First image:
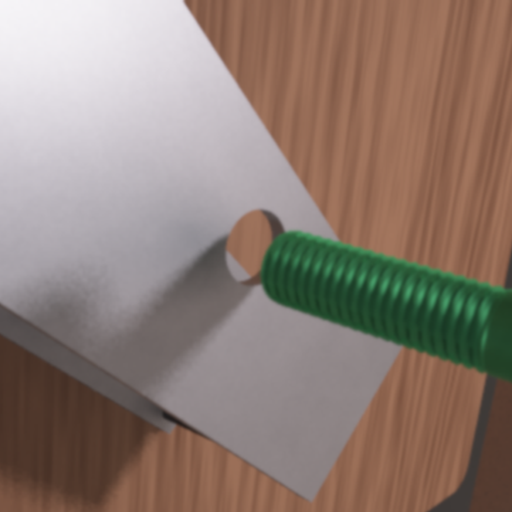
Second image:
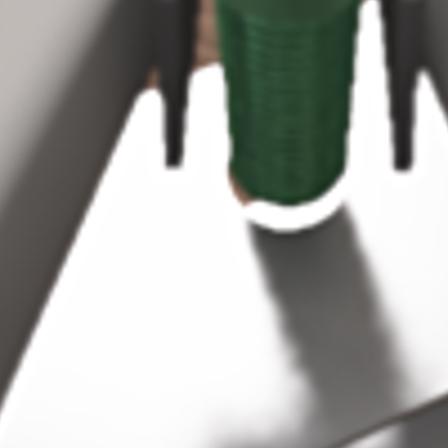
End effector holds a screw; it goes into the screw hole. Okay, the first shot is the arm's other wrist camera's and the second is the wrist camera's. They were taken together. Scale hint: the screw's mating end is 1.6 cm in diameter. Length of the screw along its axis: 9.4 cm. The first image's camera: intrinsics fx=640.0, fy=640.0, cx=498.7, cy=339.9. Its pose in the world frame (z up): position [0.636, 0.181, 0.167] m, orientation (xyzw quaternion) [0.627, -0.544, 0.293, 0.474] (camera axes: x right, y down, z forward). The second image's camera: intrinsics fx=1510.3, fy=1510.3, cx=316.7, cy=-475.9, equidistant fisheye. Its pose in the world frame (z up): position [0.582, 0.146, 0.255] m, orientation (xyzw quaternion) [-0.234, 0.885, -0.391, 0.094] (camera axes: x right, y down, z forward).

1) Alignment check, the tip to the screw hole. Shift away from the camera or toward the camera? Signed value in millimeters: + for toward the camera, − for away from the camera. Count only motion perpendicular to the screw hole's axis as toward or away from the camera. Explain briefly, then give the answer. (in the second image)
The second image: tip at (288, 156), screw hole at (286, 169)
The first image: tip at (287, 267), screw hole at (257, 248)
Let g be the gap along the axis, d the offset away from the second image's camera, and s the offset to the right in the second image
s ≈ 0.3 mm
In the second image it looks 1.6 mm out along the axis: 0.39 g + 0.92 d = 1.6
In the first image it looks 6.5 mm out along the axis: 0.72 g + 0.56 d + 0.42 s = 6.5
Solving: g = 11.2 mm, d = -3.0 mm
Answer: -3.0
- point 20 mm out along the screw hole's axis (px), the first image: (330, 270)
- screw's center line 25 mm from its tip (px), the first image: (387, 297)
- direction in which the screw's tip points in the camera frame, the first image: [-0.88, -0.28, 0.38]
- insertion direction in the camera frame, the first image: [-0.88, -0.28, 0.38]
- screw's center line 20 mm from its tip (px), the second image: (288, 89)
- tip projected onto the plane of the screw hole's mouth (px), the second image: (288, 189)
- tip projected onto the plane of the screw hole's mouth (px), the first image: (247, 255)
